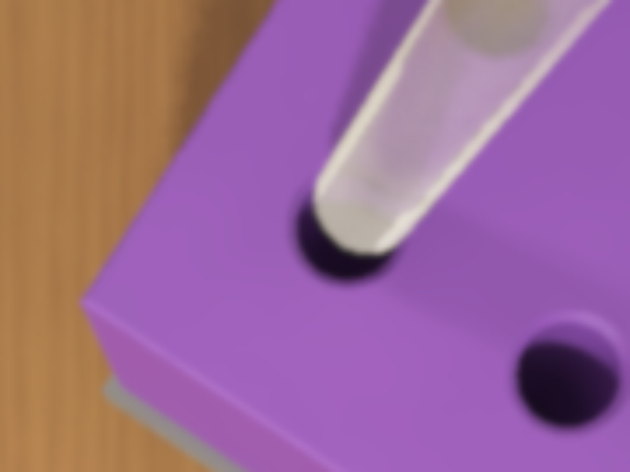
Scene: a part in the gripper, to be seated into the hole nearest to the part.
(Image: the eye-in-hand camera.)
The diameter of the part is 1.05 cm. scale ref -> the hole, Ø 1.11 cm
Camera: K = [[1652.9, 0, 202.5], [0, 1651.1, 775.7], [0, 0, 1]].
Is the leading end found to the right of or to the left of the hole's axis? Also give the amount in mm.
1 mm right
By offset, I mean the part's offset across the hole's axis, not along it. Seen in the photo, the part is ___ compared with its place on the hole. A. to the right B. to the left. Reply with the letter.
A
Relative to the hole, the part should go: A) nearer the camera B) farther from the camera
A
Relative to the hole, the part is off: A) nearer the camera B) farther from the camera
B
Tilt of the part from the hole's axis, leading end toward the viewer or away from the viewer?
toward
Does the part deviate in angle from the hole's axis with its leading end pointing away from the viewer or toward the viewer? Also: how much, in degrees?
3.4° toward
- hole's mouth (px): (348, 225)
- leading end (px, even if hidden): (364, 203)
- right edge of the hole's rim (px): (400, 233)
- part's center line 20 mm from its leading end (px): (417, 130)
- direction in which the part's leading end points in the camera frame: [-0.15, -0.02, 0.99]
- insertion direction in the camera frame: [0.04, -0.04, 1.00]
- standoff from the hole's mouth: 5 mm
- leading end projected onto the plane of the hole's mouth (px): (361, 216)
